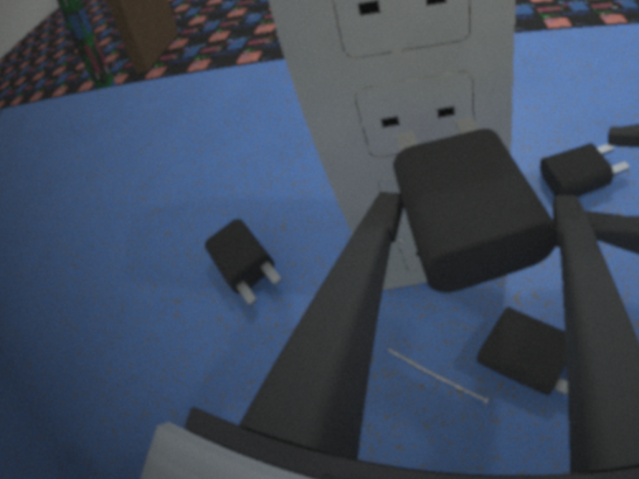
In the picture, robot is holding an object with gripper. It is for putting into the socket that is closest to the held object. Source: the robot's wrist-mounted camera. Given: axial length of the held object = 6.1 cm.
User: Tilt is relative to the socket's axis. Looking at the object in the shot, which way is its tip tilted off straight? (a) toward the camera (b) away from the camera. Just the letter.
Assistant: b
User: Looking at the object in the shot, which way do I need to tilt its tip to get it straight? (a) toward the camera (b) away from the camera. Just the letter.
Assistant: a
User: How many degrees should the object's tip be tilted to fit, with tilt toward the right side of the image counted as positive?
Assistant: 5°
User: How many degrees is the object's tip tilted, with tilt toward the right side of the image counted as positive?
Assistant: -5°
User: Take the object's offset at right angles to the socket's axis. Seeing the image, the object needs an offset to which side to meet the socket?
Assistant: The left
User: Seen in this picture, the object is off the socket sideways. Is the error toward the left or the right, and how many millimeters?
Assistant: Toward the right, 5 mm
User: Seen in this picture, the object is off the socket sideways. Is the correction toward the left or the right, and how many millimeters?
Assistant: Toward the left, 5 mm
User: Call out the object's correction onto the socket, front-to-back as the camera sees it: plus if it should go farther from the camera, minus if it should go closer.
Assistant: +2 mm
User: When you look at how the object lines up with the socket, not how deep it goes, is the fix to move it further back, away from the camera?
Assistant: Yes
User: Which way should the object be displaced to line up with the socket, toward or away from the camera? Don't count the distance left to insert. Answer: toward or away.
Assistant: away
